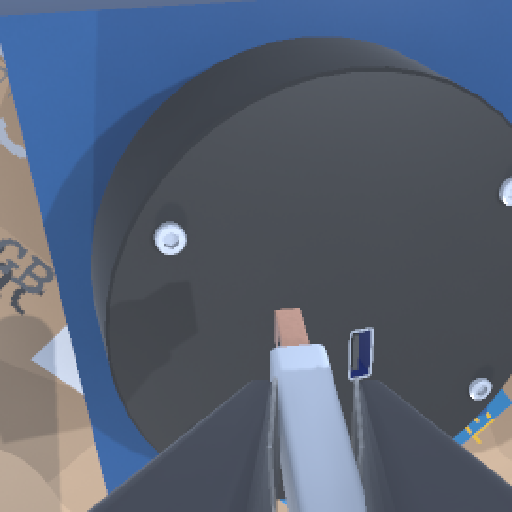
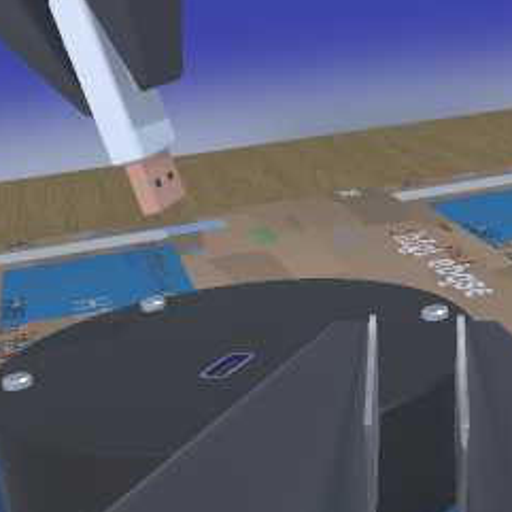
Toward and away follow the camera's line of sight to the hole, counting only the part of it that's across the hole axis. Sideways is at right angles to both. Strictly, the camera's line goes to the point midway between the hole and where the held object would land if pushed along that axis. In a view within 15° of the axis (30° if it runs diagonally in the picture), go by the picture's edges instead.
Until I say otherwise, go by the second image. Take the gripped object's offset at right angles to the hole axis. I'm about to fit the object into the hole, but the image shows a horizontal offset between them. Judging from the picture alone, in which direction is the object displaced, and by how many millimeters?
Left, 7.2 mm.
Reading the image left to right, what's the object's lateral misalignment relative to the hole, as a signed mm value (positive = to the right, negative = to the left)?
-7.2 mm
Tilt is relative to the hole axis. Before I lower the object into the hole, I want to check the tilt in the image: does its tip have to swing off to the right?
No
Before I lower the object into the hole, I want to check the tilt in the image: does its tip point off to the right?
Yes
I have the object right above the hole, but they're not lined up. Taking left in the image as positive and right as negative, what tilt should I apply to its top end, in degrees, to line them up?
-11°
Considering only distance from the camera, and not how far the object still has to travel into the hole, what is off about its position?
It is too far from the camera
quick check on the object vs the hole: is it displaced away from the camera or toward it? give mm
away from the camera, 35.5 mm
